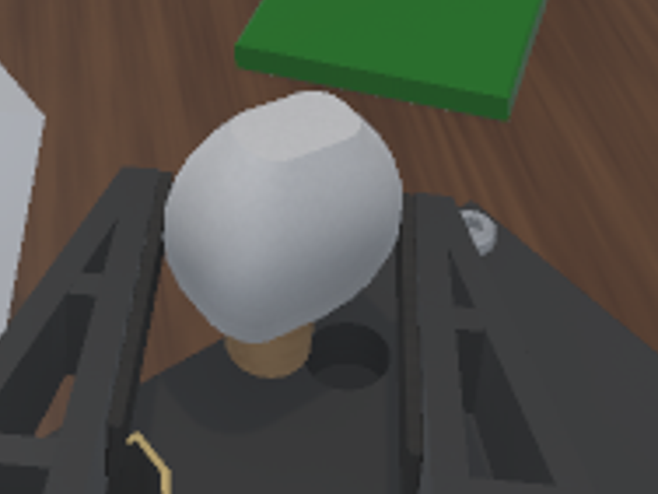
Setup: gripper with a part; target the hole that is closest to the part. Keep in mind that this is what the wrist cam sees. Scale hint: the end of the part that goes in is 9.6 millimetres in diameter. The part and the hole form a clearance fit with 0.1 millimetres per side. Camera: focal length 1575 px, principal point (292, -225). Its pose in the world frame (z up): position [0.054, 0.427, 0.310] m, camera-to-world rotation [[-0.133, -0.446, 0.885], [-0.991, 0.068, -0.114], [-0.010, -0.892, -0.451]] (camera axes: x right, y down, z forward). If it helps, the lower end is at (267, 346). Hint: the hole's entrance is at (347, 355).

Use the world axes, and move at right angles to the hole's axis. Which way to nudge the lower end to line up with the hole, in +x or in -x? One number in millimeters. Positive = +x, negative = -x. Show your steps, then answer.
Move right ≈ 9.0 mm, along [-0.14, -0.99, 0.00]
Move away from the camera ≈ -0.7 mm, along [0.99, -0.14, 0.00]
x: 9.0 × -0.14 + -0.7 × 0.99 = -2.0 mm
Final answer: -2.0
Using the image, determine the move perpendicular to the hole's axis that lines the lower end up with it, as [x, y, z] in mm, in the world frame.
[-1.9, -8.9, 0.0]
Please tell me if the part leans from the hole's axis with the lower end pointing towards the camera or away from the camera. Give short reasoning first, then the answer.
If it were straight, the part would be seen about 43° from end-on
It's seen about 46° from end-on
Its top leans 46 - 43 = 3° away from the camera, so its lower end points towards the camera
Final answer: towards
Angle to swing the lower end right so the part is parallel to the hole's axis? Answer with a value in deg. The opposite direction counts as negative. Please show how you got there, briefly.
Lower end at (267, 346)
30 mm back along its center line: (295, 132)
If it were straight, that would be at (262, 138)
The difference has a component of 32.5 px right
At about 9.49 px/mm, that's 32.5 / 9.49 = 3.4 mm
Its top leans asin(3.4 / 30) = 7° that way, so its lower end points left
Final answer: +7
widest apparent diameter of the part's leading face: 80 px
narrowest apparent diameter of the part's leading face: 59 px
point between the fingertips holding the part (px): (284, 205)
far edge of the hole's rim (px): (345, 322)
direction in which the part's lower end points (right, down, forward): [-0.10, 0.91, 0.41]
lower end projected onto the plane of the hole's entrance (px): (267, 351)
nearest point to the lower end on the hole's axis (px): (347, 351)
